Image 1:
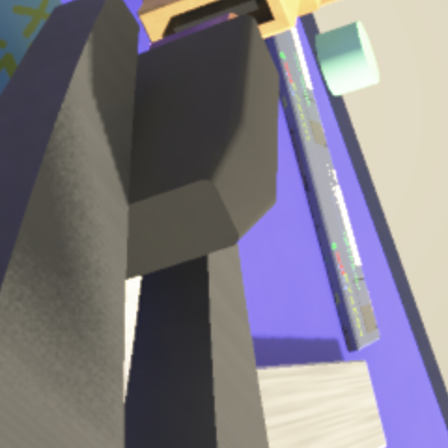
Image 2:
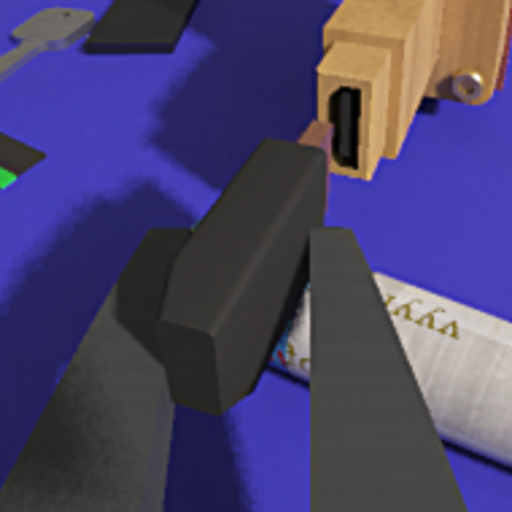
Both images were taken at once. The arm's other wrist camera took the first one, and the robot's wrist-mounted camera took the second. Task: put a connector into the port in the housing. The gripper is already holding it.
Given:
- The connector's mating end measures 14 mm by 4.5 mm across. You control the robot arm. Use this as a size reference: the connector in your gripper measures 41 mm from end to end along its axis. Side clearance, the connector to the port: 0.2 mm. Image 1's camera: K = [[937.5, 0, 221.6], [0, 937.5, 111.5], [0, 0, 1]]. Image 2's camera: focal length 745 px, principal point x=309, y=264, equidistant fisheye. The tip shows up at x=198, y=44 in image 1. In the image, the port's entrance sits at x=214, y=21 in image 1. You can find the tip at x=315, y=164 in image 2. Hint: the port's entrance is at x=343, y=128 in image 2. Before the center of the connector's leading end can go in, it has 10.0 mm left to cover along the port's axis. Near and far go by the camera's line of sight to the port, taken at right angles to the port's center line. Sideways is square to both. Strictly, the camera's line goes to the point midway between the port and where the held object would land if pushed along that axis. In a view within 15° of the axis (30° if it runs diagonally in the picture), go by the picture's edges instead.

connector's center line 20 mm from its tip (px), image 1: x=180, y=118
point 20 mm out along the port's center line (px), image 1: x=188, y=88
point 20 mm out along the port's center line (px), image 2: x=299, y=208
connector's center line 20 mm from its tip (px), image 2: x=263, y=248
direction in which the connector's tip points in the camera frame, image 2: [0.31, -0.60, 0.74]
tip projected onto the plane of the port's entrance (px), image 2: x=336, y=126
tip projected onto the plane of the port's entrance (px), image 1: x=210, y=13
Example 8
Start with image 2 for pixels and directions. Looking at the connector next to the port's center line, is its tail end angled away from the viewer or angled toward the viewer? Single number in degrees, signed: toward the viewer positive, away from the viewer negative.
4.1
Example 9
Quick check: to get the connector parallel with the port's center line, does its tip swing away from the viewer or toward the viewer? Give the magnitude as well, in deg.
4.1 degrees toward
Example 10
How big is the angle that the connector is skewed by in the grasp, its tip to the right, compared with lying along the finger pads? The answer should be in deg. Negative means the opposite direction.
18.2
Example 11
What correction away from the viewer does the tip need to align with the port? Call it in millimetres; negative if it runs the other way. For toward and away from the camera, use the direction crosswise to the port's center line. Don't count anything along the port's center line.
-0.5
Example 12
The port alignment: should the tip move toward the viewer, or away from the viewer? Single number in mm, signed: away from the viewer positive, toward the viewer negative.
-0.5
